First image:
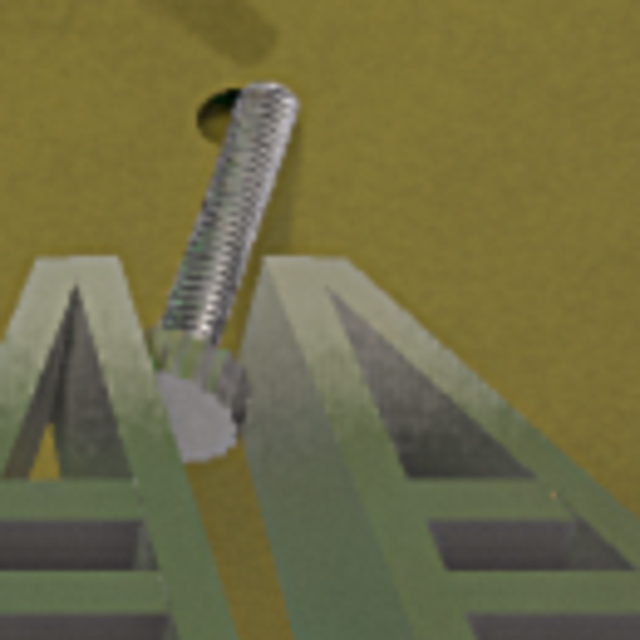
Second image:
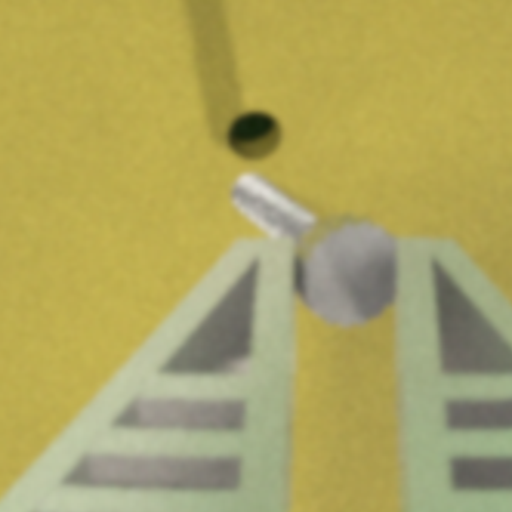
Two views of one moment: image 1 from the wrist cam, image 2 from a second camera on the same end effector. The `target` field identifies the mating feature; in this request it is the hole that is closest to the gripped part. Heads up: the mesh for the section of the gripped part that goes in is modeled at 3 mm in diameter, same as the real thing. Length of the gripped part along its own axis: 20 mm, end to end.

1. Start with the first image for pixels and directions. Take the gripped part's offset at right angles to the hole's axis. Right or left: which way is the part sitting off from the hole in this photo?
right
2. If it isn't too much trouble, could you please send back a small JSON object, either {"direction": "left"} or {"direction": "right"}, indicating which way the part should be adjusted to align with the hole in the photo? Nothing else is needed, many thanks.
{"direction": "left"}
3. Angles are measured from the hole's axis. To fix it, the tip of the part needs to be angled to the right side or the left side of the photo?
It needs to be angled to the left side.
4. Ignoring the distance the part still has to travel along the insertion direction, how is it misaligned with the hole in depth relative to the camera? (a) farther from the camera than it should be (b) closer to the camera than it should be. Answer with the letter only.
b
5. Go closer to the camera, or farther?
Farther.
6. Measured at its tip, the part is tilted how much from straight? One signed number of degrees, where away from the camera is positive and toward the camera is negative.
-6°
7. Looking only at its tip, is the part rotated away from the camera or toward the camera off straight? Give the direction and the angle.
Toward the camera, 6°
